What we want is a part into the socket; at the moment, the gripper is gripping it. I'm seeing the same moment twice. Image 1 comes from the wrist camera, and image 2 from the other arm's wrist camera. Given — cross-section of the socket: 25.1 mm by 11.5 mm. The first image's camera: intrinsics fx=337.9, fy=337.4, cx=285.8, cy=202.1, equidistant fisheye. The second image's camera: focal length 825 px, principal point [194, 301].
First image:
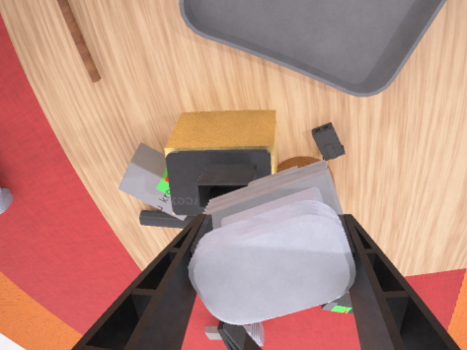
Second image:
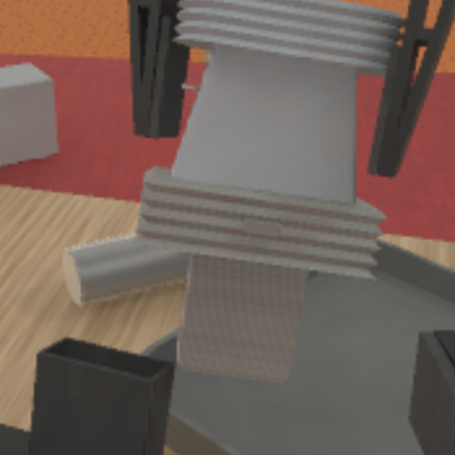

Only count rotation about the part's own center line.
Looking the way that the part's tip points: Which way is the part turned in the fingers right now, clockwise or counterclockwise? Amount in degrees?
counterclockwise, 20°
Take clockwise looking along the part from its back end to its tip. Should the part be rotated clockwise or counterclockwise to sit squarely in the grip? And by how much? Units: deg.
clockwise, 20°
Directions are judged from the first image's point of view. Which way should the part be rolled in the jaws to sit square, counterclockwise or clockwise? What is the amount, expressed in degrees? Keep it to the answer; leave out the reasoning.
clockwise, 20°
